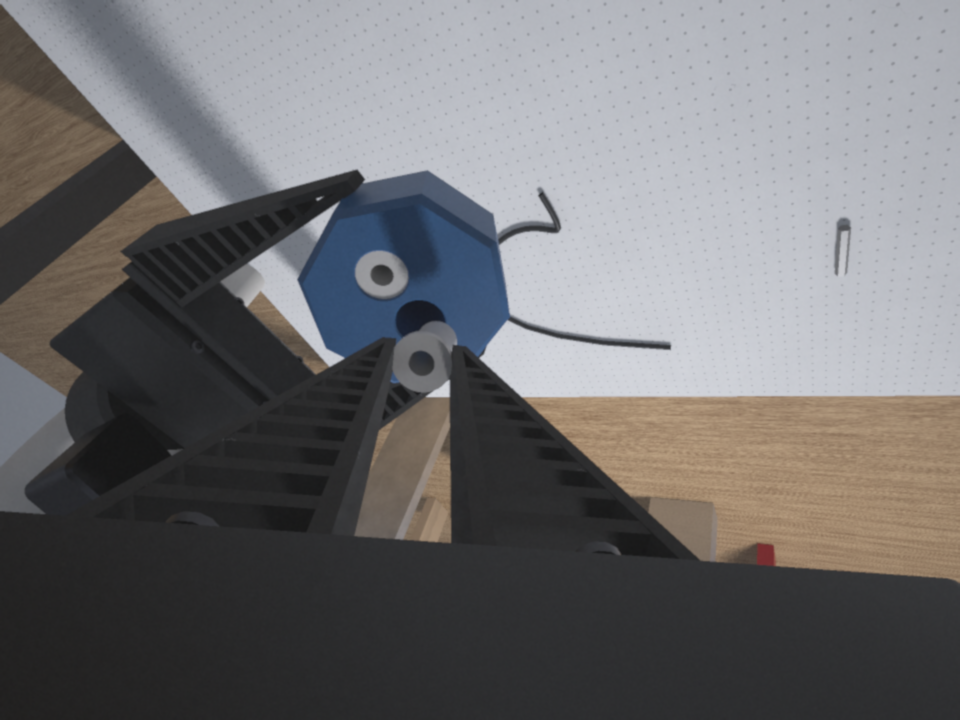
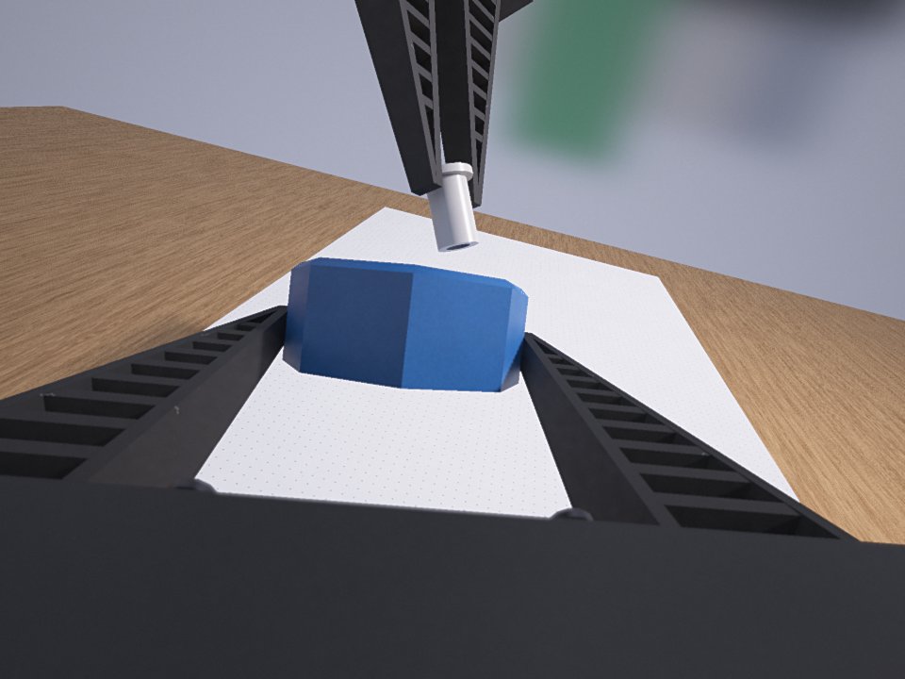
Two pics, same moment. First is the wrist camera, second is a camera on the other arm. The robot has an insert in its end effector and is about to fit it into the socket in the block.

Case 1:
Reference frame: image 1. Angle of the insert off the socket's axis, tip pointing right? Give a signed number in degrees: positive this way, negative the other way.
9.9

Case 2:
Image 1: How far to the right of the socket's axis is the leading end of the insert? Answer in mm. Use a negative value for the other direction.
5.4

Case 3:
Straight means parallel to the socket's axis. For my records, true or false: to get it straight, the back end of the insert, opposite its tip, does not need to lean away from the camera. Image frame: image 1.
False

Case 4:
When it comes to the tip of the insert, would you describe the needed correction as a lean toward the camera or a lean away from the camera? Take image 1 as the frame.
Toward
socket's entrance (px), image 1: (420, 322)
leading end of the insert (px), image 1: (437, 340)
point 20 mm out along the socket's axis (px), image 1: (414, 360)
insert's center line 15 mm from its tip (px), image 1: (425, 357)
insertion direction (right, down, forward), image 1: [-0.02, -0.55, 0.83]
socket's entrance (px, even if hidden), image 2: (443, 279)
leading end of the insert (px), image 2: (458, 246)
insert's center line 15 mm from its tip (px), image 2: (447, 192)
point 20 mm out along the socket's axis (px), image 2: (451, 202)
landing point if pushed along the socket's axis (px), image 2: (454, 282)
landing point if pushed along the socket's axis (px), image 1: (438, 323)
